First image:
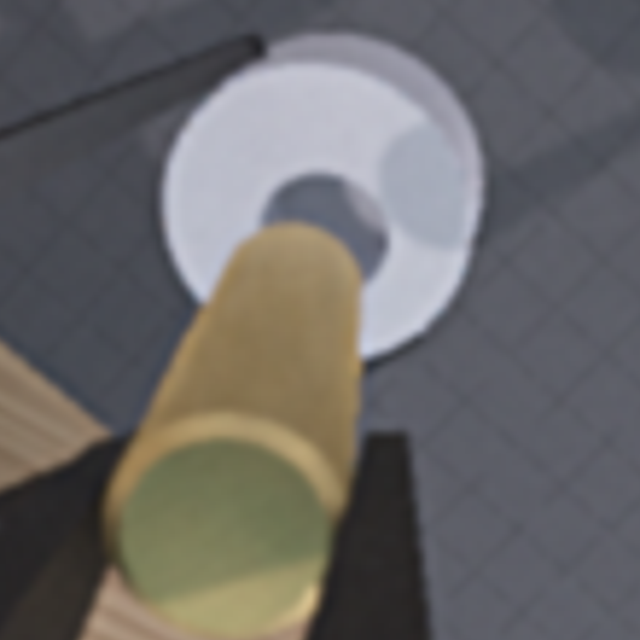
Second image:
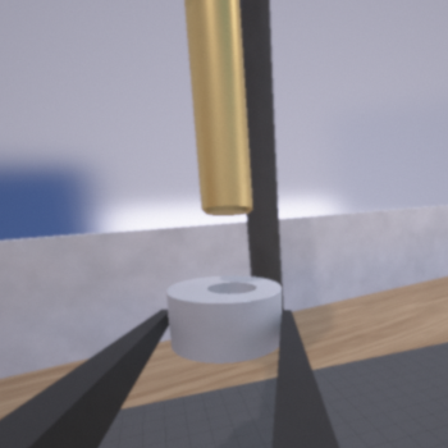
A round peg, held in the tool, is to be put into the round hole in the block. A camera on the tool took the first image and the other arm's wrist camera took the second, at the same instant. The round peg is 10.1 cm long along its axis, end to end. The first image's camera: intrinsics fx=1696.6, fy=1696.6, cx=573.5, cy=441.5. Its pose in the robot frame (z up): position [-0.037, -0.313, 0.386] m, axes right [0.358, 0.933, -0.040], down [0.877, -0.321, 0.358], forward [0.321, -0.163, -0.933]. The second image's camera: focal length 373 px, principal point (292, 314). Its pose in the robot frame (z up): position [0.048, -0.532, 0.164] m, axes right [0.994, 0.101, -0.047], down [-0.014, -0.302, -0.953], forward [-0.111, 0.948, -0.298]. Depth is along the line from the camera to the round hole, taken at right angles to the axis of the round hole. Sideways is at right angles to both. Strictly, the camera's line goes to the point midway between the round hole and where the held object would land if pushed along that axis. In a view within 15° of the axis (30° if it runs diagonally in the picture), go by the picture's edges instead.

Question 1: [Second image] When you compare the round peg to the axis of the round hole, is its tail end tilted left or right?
Left

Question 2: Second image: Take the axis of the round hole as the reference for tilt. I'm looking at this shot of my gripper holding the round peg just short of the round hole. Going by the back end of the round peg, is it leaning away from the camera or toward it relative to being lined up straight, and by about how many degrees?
Away from the camera, 10.2°
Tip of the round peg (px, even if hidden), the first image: (292, 293)
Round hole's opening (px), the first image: (323, 236)
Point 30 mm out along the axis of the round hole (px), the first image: (290, 300)
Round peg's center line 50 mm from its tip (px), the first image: (267, 382)
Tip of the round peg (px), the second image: (227, 213)
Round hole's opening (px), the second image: (232, 287)
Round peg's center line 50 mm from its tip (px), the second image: (217, 78)
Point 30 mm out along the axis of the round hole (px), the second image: (229, 214)
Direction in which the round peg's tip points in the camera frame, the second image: [0.05, 0.99, 0.14]
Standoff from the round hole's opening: 30.2 mm
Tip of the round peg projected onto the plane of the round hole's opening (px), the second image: (230, 287)
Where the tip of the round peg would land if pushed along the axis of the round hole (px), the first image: (325, 229)
